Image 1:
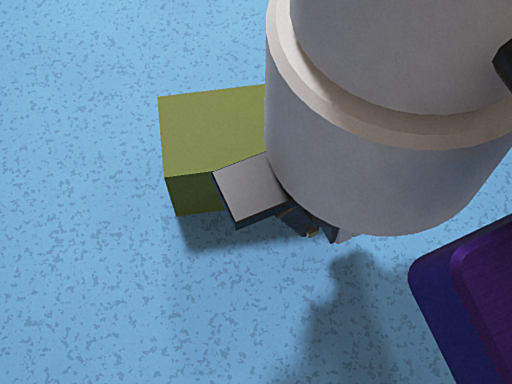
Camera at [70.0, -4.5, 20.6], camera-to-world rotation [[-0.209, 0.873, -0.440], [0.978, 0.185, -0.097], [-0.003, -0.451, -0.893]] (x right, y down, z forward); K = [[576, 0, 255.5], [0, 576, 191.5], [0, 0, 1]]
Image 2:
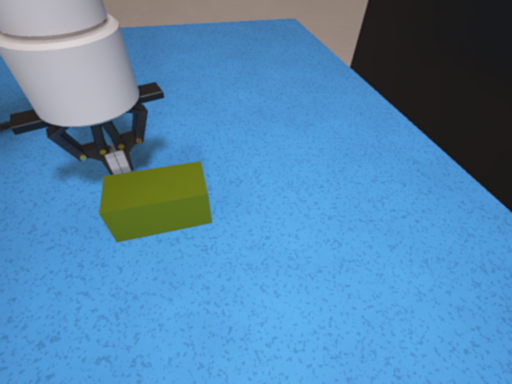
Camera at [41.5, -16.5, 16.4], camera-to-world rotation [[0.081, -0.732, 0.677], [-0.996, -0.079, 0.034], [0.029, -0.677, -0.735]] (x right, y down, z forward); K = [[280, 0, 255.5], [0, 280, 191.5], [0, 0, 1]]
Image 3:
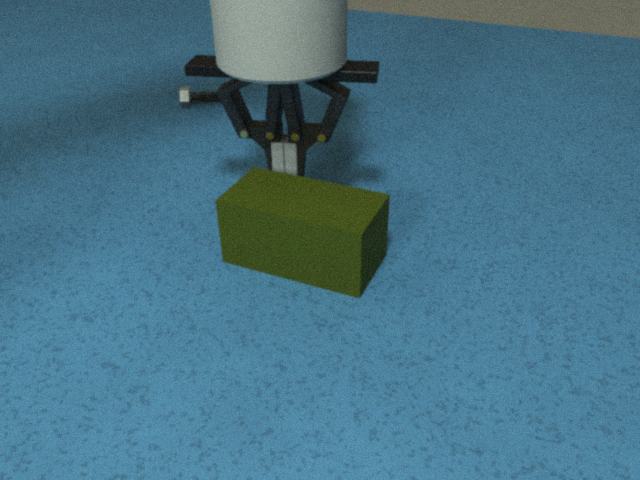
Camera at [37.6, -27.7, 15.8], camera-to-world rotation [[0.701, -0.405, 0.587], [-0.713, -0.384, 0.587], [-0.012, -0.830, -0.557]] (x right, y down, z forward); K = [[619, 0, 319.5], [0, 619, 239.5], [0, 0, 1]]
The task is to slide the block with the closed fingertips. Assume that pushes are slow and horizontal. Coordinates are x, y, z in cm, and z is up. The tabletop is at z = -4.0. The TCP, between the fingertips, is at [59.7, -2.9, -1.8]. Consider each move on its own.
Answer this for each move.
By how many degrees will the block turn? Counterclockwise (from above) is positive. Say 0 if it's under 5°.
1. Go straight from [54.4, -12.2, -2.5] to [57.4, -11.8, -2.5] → 19
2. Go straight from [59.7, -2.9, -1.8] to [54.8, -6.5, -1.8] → 42
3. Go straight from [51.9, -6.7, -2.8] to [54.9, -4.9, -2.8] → -27
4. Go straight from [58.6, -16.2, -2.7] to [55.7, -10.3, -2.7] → -23
